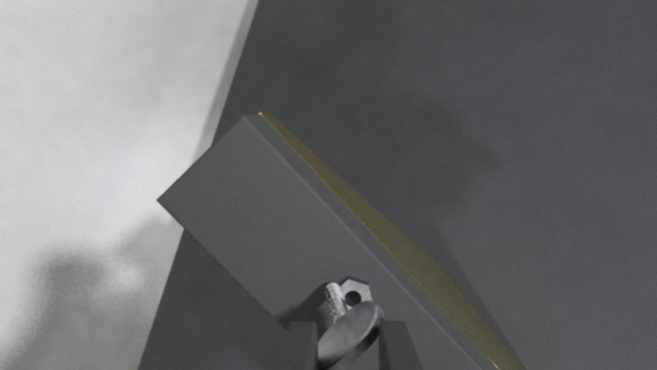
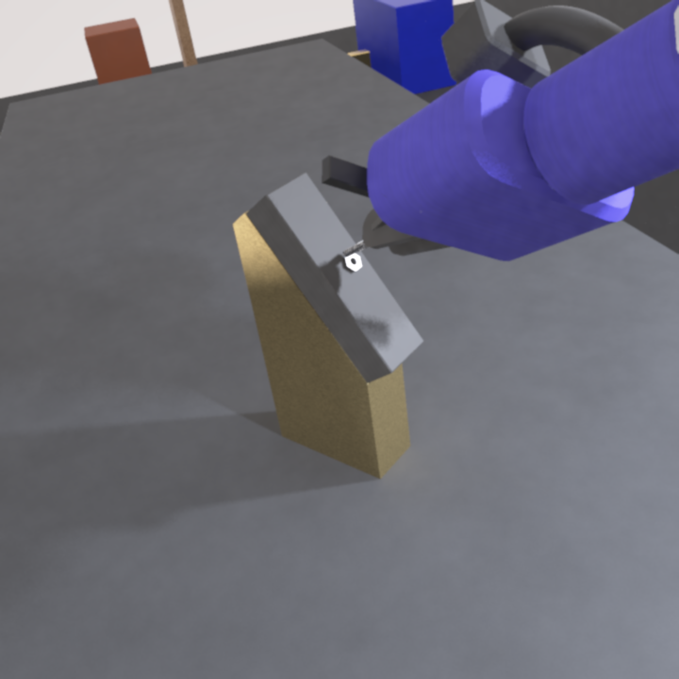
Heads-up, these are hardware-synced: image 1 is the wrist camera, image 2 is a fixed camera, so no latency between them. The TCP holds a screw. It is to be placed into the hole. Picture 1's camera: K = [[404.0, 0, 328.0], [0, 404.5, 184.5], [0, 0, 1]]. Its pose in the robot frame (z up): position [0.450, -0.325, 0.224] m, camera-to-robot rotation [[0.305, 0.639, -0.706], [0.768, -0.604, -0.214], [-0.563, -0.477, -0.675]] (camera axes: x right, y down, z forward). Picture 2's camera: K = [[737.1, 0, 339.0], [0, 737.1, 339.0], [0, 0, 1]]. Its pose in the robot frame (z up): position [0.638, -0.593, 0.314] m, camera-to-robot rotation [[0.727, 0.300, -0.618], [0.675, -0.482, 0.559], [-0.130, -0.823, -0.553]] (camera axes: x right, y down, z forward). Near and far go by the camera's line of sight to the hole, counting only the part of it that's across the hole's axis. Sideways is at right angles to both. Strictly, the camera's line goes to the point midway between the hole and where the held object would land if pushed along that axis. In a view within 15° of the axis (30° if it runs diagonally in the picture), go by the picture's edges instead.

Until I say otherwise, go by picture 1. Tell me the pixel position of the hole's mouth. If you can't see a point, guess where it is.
(352,298)

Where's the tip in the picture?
(332,289)

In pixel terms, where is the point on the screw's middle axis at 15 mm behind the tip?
(341,319)

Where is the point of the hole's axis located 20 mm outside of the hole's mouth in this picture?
(355,343)

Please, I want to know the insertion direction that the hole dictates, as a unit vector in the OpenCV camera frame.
[0.04, -0.17, 0.98]

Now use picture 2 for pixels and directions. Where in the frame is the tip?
(345,254)

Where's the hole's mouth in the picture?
(353,261)

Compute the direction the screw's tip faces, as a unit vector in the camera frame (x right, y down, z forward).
[-0.68, 0.27, 0.68]

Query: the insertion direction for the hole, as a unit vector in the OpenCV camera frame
[-0.55, 0.29, 0.78]

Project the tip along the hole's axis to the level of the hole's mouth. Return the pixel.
(345,254)

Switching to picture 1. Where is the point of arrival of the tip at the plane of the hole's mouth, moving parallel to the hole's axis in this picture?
(332,289)

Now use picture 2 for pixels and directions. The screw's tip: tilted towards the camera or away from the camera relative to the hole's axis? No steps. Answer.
Towards

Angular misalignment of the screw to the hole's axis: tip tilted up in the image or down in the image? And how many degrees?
5 degrees up

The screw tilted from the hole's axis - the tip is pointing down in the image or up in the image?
Up

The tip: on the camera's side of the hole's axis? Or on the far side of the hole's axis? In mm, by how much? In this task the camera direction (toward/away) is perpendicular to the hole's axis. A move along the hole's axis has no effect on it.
2 mm to the camera's side

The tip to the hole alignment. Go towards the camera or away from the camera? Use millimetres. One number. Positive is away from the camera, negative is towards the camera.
2
